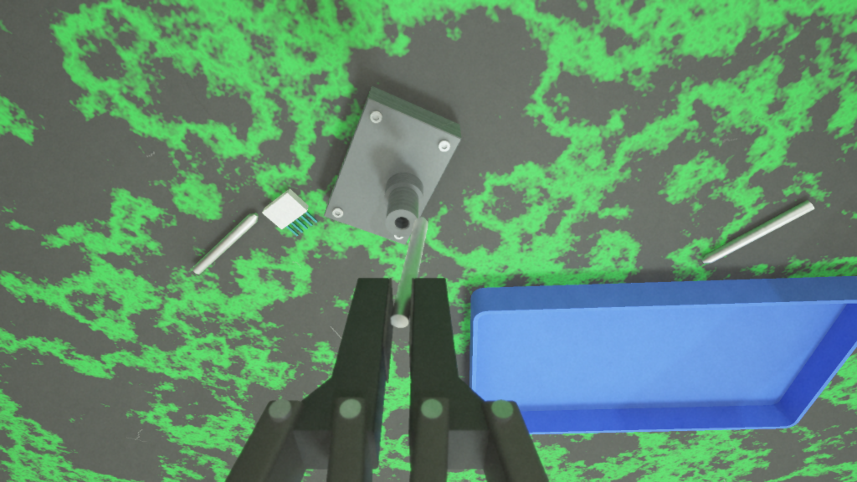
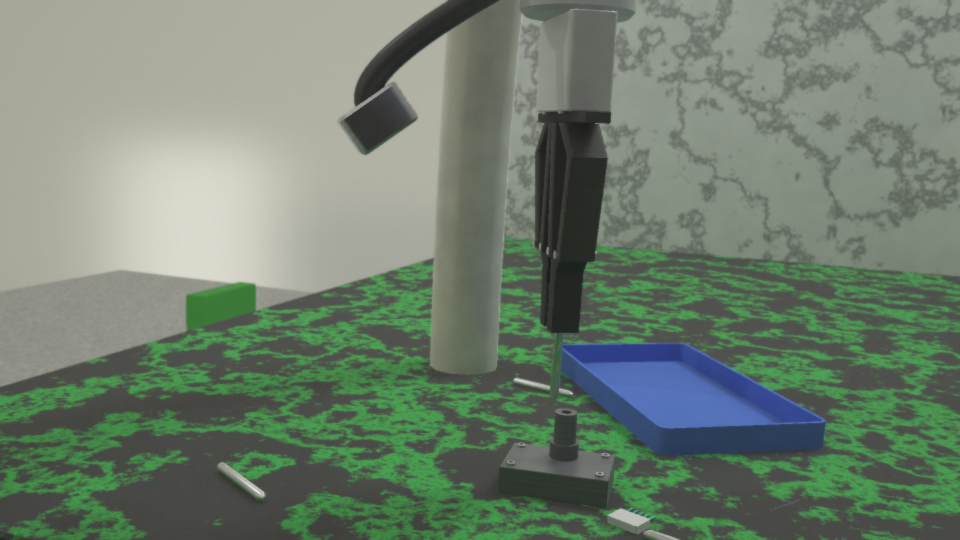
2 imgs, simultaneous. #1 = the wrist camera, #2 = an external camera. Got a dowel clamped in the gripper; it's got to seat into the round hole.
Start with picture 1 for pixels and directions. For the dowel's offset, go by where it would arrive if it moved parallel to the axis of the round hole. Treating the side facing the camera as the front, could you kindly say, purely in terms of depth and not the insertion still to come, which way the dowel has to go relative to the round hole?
Toward the back

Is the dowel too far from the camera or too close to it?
Too close to the camera, by 6 mm.

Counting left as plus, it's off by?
-8 mm

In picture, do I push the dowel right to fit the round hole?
No

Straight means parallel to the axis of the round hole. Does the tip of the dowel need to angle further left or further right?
Further left

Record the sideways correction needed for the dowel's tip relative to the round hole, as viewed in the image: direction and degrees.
Left, 6.4°

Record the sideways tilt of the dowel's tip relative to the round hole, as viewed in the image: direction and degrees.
Right, 6.4°
